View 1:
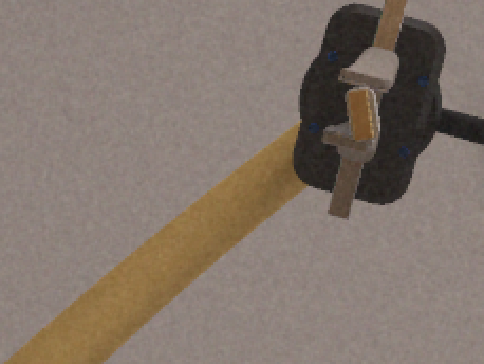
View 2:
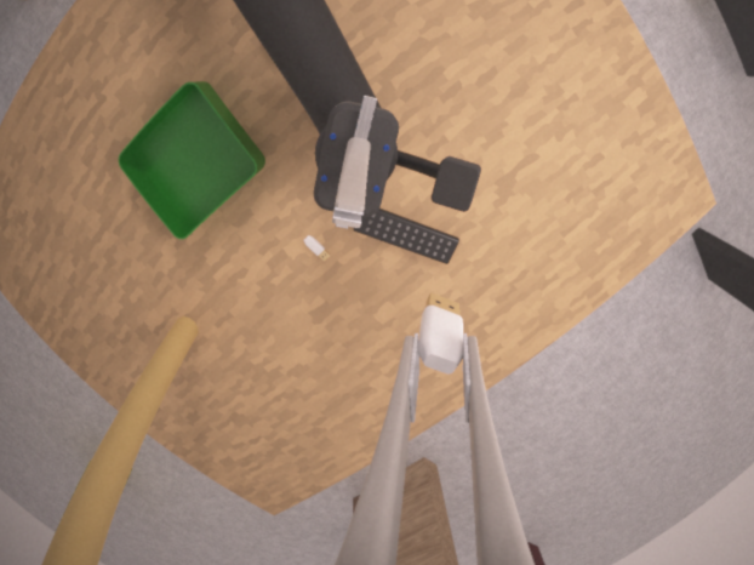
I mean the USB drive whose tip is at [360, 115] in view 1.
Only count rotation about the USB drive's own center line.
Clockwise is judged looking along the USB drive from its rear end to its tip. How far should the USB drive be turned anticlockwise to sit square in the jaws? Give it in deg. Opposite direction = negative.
+24

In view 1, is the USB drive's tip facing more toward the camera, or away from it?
Toward

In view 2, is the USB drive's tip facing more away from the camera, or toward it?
Away

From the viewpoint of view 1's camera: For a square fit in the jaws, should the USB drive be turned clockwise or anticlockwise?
Clockwise

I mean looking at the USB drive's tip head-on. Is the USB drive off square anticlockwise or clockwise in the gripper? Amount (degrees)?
24° anticlockwise
